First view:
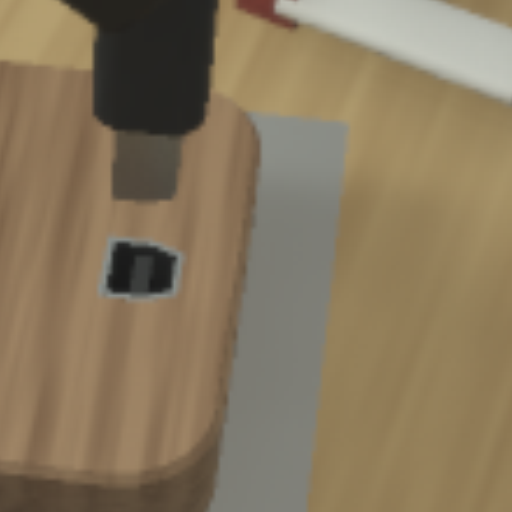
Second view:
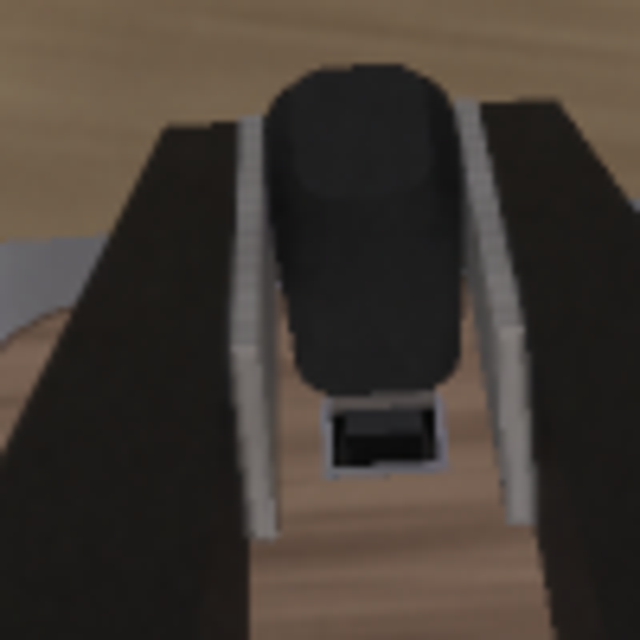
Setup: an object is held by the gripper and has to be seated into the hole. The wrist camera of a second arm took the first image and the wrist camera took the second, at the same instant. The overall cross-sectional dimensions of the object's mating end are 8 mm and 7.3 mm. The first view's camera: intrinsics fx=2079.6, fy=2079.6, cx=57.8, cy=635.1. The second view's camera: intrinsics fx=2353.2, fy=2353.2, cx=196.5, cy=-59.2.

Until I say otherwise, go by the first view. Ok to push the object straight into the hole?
Yes. It's lined up and straight, so guide it straight in.
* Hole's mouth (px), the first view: (141, 270)
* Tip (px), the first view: (147, 180)
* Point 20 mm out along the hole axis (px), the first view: (149, 145)
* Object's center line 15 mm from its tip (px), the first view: (153, 78)
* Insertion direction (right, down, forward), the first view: [-0.01, 0.57, 0.82]
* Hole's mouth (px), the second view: (382, 418)
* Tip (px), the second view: (378, 363)
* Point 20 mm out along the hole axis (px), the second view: (376, 342)
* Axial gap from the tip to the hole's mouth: 15 mm
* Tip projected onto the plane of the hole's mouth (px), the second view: (382, 418)
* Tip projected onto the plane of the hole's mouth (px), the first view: (141, 270)
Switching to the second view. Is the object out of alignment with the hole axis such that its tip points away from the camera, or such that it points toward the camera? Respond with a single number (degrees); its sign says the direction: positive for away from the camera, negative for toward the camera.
0
